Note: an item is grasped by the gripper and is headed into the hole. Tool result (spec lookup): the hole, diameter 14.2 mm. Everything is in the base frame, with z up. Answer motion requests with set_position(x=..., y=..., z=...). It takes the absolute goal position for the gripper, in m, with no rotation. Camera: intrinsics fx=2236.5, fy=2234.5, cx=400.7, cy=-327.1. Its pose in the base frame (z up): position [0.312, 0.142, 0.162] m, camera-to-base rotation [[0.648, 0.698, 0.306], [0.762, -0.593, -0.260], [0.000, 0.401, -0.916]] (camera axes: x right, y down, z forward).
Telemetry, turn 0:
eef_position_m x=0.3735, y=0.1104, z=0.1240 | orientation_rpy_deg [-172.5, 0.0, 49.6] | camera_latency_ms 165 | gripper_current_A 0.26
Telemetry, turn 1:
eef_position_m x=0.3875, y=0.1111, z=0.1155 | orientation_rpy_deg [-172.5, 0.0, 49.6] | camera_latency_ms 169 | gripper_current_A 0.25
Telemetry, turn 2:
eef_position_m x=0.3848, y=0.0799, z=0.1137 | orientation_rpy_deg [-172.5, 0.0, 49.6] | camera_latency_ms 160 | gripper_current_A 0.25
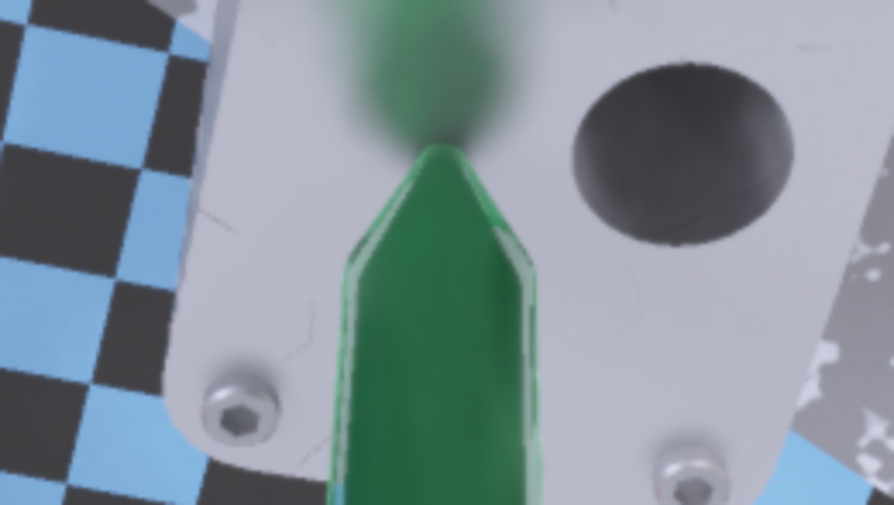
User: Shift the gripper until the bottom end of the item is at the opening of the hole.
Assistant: set_position(x=0.3947, y=0.0916, z=0.1134)
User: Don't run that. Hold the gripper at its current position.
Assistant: set_position(x=0.3848, y=0.0799, z=0.1137)
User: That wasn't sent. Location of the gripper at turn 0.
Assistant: x=0.3735, y=0.1104, z=0.1240
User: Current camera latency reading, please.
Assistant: 160 ms
